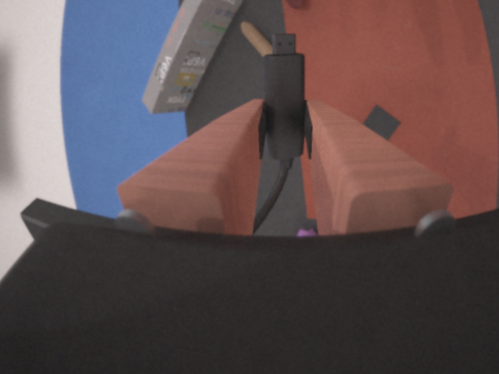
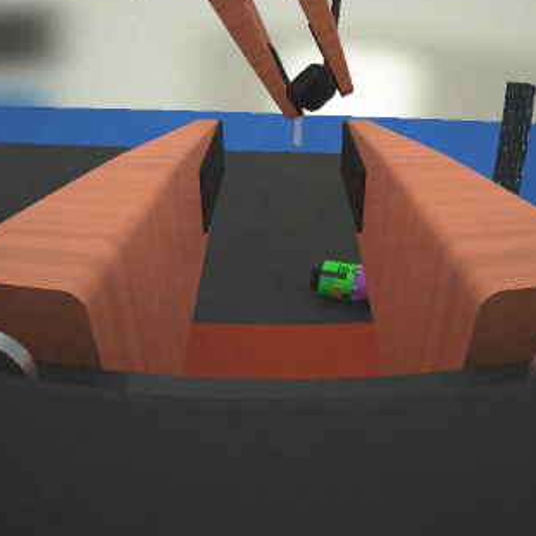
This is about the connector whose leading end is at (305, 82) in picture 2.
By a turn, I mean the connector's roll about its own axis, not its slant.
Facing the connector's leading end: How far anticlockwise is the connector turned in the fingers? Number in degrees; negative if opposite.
18
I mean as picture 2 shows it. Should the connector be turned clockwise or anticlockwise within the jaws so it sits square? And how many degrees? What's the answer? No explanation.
clockwise, 18 degrees
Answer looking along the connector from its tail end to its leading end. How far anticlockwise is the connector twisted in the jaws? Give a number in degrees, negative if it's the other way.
-18
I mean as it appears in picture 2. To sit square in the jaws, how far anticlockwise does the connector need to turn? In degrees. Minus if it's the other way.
-18
